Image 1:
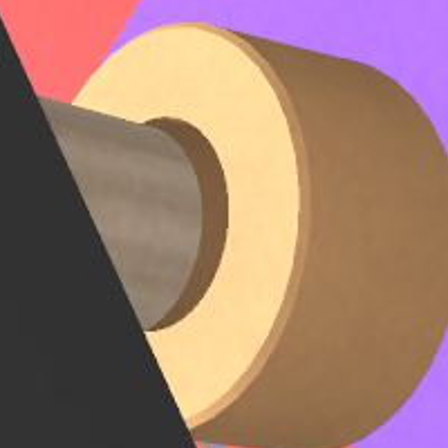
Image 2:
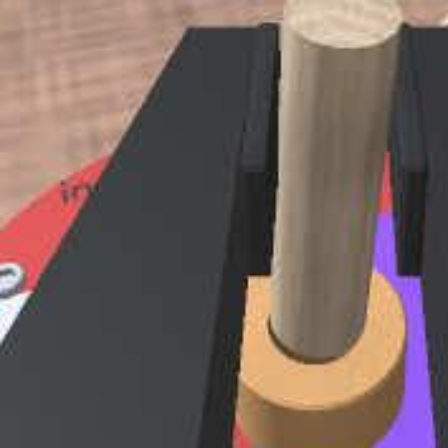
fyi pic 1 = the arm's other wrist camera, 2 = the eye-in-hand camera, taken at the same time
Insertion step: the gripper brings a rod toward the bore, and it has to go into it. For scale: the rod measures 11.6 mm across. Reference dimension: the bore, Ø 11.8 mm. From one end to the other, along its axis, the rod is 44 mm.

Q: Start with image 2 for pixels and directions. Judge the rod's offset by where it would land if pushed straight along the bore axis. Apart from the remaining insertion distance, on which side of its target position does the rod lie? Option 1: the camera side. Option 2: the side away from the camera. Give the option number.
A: 1
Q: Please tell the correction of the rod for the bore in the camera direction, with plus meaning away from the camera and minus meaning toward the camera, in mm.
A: +1.2 mm
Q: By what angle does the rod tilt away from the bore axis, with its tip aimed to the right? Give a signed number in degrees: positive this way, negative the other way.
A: -4
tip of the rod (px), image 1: [123, 230]
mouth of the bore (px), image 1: [153, 223]
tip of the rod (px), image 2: [318, 314]
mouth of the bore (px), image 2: [315, 321]
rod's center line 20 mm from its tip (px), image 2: [328, 193]
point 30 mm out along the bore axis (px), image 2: [313, 135]
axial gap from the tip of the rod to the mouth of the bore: 2.7 mm
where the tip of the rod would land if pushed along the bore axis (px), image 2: [318, 329]
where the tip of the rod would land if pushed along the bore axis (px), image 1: [162, 238]
